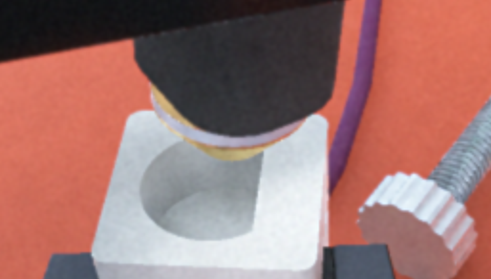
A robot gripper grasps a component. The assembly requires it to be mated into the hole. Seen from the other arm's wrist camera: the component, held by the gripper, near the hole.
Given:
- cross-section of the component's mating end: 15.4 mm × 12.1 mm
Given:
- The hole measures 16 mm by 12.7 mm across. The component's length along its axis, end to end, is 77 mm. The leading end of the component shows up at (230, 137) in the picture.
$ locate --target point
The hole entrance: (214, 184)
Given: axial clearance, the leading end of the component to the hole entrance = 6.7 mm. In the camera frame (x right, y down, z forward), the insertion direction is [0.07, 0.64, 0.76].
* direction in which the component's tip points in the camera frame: [-0.04, 0.66, 0.75]
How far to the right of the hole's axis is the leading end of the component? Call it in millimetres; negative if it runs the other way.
2
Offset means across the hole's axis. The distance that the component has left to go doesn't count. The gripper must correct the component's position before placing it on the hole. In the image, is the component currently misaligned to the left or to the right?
To the right
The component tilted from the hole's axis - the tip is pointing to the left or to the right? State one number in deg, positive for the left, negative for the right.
6
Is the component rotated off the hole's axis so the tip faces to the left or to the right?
left
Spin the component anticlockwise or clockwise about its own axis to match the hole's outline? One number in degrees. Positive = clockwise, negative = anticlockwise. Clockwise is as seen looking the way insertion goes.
39
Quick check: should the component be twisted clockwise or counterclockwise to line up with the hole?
clockwise
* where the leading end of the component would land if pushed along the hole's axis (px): (236, 184)
